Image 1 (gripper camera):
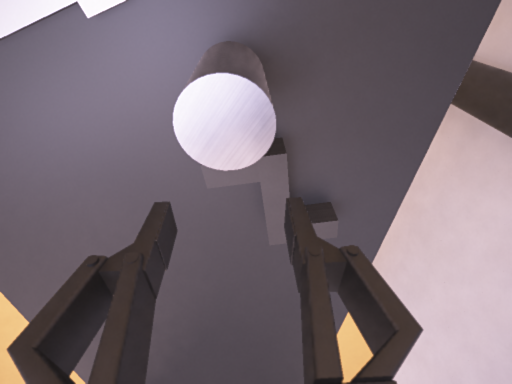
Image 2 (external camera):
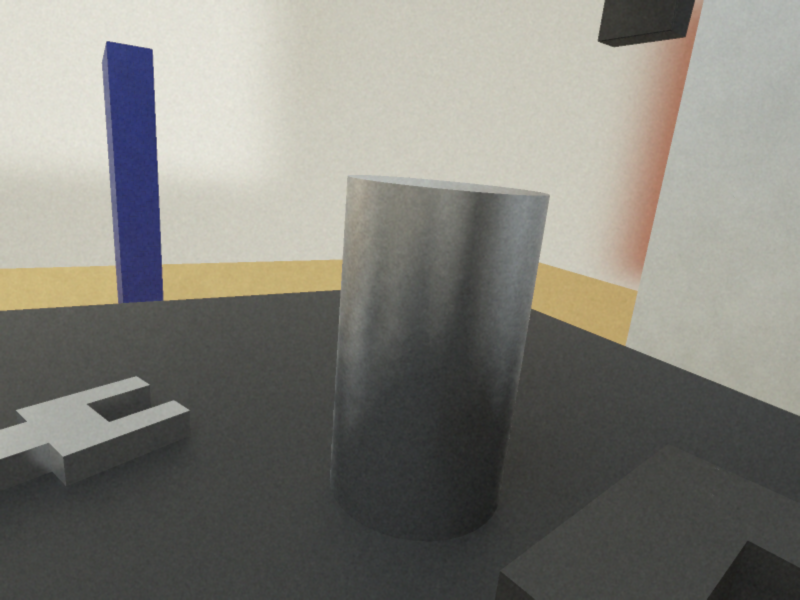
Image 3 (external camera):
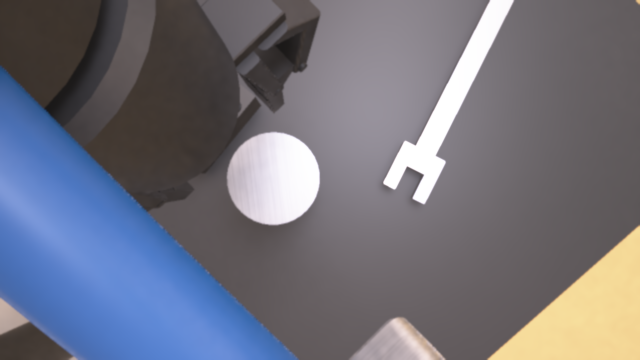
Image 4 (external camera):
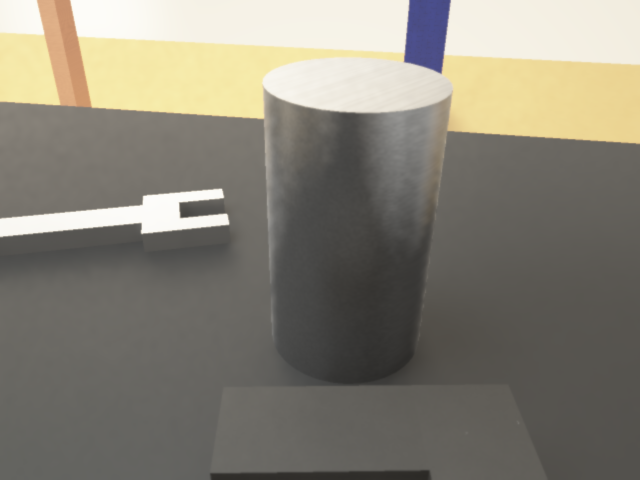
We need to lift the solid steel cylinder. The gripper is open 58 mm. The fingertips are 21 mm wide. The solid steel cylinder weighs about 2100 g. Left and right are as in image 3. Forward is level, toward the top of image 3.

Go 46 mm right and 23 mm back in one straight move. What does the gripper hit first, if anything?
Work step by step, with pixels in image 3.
Path of the gripper's tip: (221, 137) to (307, 181)
Height above the table: 143 mm to 143 mm
Nothing is in the way.
Answer: Nothing
